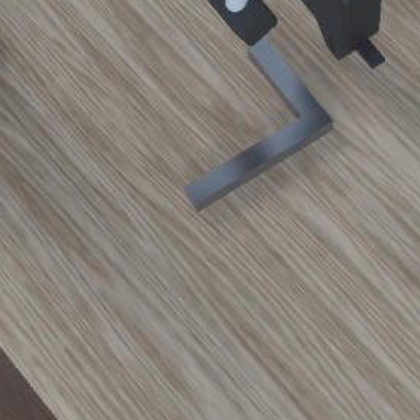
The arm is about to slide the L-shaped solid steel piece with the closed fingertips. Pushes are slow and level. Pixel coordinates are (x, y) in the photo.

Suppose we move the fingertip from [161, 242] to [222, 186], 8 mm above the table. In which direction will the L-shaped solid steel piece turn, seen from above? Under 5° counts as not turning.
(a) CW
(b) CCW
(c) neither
c
